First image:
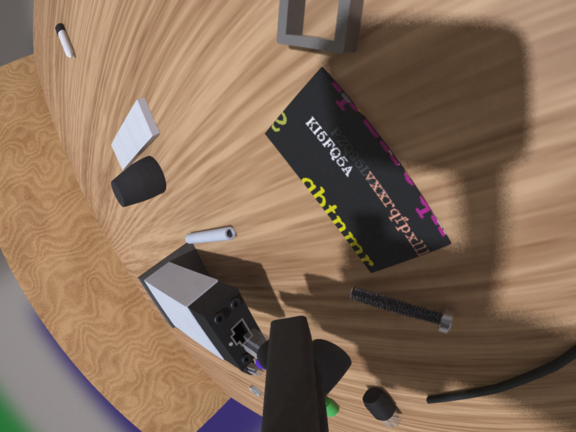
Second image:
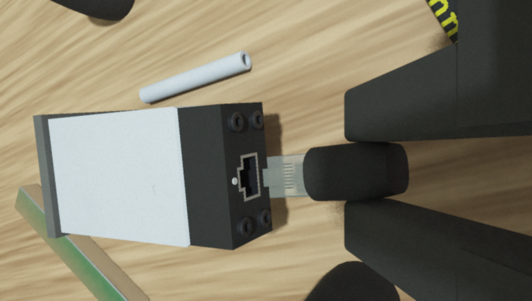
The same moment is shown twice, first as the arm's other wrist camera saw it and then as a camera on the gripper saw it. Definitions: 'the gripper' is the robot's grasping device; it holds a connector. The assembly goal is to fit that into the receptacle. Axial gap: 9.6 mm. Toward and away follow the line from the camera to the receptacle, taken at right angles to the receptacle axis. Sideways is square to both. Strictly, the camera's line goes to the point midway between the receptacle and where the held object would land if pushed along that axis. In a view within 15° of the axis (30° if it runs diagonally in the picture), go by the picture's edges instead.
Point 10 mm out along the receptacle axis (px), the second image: [279, 176]
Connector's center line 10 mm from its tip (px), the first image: [264, 348]
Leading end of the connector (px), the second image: [275, 176]
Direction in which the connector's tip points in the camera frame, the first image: [-0.63, 0.00, 0.77]

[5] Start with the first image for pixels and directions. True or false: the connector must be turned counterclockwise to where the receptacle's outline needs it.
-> True

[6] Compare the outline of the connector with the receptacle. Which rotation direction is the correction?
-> Counterclockwise
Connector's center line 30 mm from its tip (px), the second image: [368, 170]

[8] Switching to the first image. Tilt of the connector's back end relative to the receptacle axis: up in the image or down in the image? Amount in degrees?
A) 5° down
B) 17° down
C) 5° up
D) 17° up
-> A

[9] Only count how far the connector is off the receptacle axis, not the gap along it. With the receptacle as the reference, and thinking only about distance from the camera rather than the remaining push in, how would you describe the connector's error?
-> Closer to the camera than the target

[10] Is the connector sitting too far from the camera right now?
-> No
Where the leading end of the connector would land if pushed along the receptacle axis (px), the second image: [247, 176]
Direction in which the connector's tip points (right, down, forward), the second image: [-0.76, 0.09, 0.65]
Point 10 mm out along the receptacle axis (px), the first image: [255, 338]

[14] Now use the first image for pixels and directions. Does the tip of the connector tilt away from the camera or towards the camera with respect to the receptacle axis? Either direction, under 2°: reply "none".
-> Away
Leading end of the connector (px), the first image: [252, 340]
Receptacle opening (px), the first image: [242, 332]
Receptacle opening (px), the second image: [250, 176]
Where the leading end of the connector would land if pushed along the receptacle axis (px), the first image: [240, 334]
